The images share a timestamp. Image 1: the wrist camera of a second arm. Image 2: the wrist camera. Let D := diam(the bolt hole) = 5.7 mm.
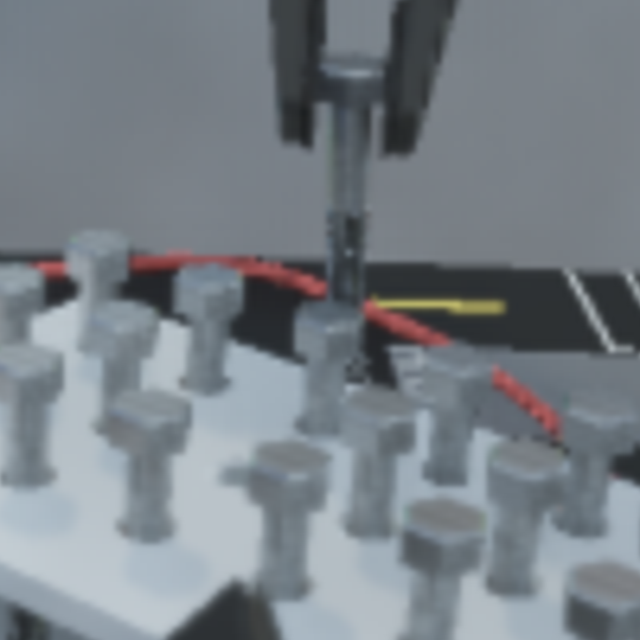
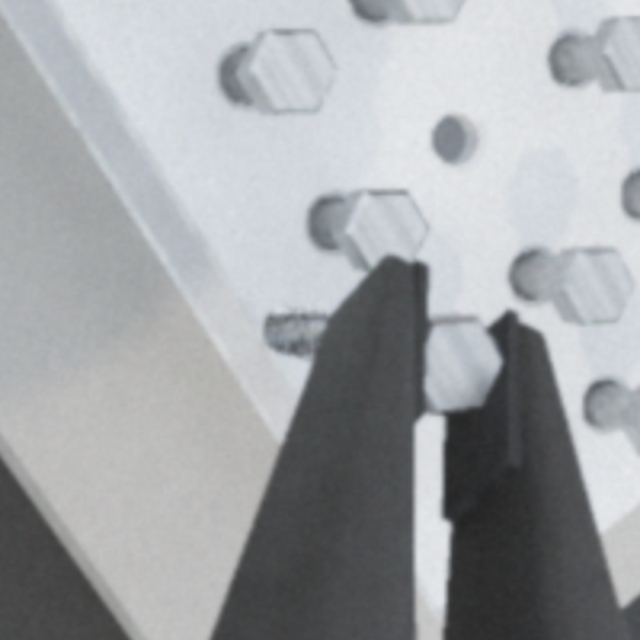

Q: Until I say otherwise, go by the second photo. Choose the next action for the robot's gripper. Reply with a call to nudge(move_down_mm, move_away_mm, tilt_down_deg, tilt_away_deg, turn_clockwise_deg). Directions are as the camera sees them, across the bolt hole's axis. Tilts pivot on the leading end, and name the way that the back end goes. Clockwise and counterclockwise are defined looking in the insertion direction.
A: nudge(-22.2, 17.8, 2, -2, 0)
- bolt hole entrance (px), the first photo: [239, 473]
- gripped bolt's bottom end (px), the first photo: [341, 357]
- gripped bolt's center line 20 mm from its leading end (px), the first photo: [347, 209]
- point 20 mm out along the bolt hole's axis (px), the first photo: [248, 310]
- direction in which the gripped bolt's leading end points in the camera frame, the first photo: [0.04, 0.85, 0.53]
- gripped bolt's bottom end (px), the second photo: [283, 329]
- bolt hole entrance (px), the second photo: [458, 139]
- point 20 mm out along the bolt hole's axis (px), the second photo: [545, 139]
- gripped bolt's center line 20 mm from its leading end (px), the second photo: [364, 346]
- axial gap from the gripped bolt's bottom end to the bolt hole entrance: 3.6 mm
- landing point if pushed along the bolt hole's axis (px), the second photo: [272, 326]
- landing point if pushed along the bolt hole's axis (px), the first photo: [339, 383]
